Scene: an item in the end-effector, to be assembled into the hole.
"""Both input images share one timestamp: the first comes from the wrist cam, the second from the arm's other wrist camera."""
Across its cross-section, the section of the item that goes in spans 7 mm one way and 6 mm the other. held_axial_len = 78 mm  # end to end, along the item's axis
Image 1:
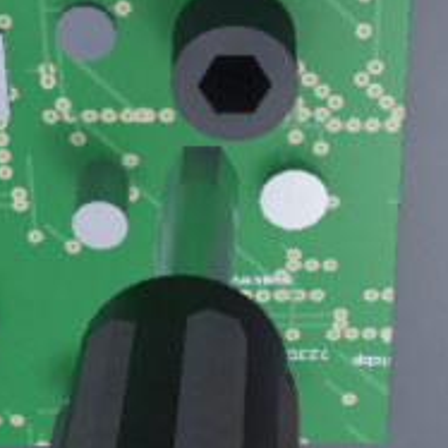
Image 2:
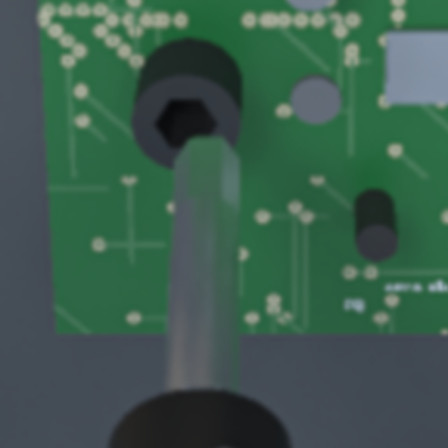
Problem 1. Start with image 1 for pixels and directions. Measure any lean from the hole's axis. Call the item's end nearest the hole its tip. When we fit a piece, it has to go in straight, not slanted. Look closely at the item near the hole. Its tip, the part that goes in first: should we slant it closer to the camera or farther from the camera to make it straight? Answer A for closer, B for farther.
A

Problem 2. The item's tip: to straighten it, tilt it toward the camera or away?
Toward, by 9°.

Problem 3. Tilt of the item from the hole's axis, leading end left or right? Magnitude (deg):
right, 2 degrees

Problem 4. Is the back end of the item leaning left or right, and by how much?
Left, 2°

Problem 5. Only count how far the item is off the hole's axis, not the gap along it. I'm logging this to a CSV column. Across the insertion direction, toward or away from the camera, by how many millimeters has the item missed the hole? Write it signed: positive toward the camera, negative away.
-2.9

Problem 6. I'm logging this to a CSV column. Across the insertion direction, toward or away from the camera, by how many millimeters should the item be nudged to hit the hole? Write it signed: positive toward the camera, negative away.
2.9

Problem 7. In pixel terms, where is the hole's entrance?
[234, 85]

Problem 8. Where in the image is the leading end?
[202, 174]

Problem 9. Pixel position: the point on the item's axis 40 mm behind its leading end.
[182, 373]

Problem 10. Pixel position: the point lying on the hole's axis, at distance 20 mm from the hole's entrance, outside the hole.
[235, 193]

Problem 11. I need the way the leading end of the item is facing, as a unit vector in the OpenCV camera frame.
[0.02, -0.52, 0.86]

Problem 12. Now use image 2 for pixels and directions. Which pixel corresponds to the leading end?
[207, 157]

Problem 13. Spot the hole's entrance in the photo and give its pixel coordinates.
[185, 124]

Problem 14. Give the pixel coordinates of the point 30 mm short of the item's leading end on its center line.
[202, 370]

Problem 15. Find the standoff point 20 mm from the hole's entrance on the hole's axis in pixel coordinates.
[174, 222]

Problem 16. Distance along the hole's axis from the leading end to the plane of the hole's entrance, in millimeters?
12.0 mm

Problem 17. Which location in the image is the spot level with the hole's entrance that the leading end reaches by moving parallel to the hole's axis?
[212, 102]

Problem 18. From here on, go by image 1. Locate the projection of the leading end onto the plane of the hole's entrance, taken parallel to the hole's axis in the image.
[203, 111]
